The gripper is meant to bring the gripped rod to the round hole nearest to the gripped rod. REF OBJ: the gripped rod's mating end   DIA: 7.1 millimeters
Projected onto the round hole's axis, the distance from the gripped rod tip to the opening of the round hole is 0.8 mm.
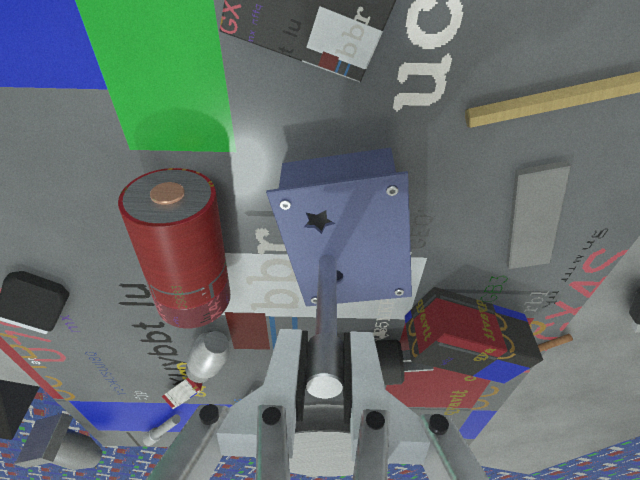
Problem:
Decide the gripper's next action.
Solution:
Swing the gripped rod's rear end 11° away from the camera, pivoting on its tip. Shift the gripped rod 1.9 mm right and 10.8 mm away from the camera. Then slide it straight in.

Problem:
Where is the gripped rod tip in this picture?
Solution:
(327, 261)

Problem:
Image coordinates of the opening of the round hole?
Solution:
(332, 277)

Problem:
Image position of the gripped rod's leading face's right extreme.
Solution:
(336, 261)

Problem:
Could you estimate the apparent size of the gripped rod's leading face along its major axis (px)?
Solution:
18 px

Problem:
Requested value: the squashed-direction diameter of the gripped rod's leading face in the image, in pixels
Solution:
14 px

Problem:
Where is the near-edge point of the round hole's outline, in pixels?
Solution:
(332, 270)

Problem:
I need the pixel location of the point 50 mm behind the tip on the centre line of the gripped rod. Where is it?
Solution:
(325, 364)

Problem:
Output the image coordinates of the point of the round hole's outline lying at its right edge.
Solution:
(343, 277)

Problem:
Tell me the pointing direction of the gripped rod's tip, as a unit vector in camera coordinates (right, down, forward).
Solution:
[0.03, -0.57, 0.82]

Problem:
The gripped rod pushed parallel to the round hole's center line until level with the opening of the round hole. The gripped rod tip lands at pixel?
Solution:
(327, 260)

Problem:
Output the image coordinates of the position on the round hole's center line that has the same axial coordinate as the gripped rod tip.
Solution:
(332, 279)
